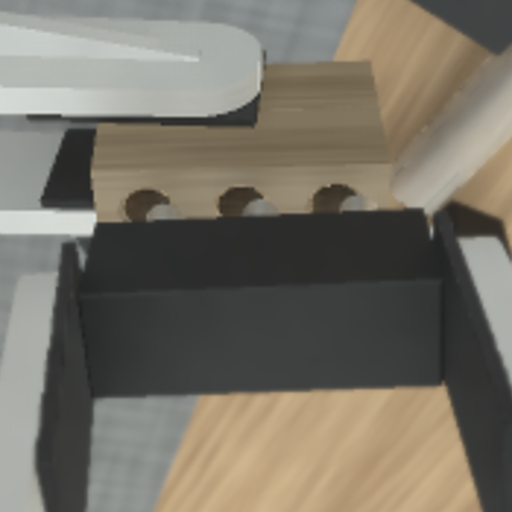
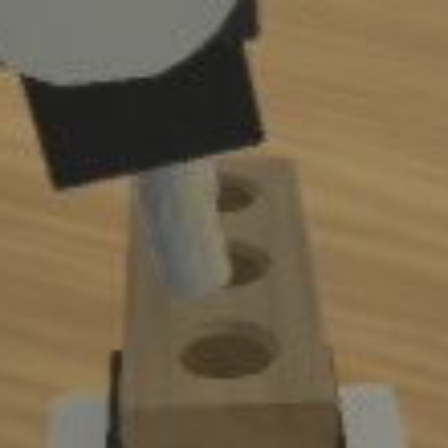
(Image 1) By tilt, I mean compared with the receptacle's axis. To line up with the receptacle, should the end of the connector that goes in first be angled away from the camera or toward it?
toward

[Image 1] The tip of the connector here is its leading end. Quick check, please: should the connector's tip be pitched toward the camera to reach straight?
Yes

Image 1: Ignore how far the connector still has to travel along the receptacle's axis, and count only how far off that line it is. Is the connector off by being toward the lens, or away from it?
Toward the lens, 2.1 mm.

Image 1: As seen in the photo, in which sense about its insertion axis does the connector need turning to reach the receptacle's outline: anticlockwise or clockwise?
clockwise

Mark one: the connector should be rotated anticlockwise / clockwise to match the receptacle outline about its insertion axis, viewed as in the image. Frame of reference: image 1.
clockwise

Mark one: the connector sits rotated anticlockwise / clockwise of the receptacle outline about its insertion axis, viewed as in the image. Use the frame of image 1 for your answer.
anticlockwise

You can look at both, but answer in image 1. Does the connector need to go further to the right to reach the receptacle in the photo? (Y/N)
N

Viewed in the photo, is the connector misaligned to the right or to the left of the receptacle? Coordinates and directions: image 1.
Right
